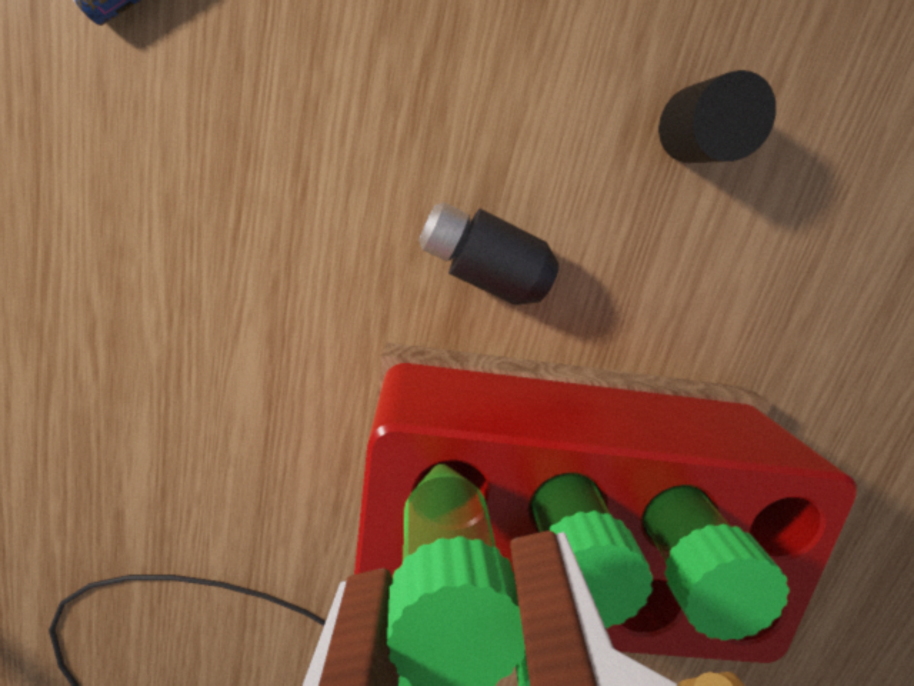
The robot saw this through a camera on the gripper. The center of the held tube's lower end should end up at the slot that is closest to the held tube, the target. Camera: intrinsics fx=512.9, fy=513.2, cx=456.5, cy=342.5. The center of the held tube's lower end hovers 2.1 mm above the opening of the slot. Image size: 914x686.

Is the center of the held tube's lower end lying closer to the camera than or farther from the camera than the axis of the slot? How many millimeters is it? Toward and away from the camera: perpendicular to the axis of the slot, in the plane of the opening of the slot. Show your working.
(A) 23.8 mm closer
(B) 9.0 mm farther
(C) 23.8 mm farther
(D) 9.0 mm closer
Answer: Tip at (441, 472), slot at (452, 495)
Gap along the axis ≈ 2.1 mm
Pushed straight in, it lands at (441, 468)
Its miss has a component of 28.1 px closer to the camera
Scale that way ≈ 3.13 px/mm
Offset = 28.1 / 3.13 = 9.0 mm
Answer: D
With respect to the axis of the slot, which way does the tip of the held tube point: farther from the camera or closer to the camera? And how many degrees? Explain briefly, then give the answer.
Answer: If it were straight, the held tube would be seen about 32° from end-on
It's seen about 32° from end-on
Its tail end leans 32 - 32 = 0°
Answer: 0°
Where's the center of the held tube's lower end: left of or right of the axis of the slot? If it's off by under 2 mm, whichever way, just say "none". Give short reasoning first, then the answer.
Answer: Tip at (441, 472), slot at (452, 495)
Gap along the axis ≈ 2.1 mm
Pushed straight in, it lands at (441, 468)
Its miss has a component of 9.8 px left
Scale that way ≈ 3.62 px/mm
Offset = 9.8 / 3.62 = 2.7 mm
Answer: Left
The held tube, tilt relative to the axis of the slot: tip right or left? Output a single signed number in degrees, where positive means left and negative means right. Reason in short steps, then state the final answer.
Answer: Tip at (441, 472)
50 mm back along its center line: (457, 624)
If it were straight, that would be at (444, 627)
The difference has a component of 13.4 px right
At about 5.65 px/mm, that's 13.4 / 5.65 = 2.4 mm
Its tail end leans asin(2.4 / 50) = 3° that way, so its tip points left
Answer: 3
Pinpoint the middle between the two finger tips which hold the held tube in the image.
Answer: (457, 578)
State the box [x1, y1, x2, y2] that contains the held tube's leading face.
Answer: [432, 464, 450, 480]
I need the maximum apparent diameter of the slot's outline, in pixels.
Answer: 75 px
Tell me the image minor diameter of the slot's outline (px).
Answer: 64 px
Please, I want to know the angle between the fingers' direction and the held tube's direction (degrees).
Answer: 5°
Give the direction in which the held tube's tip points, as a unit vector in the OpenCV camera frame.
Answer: [-0.09, -0.30, 0.95]
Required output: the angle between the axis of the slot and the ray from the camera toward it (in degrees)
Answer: 35°
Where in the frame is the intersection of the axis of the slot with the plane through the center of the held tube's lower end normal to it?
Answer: (452, 500)
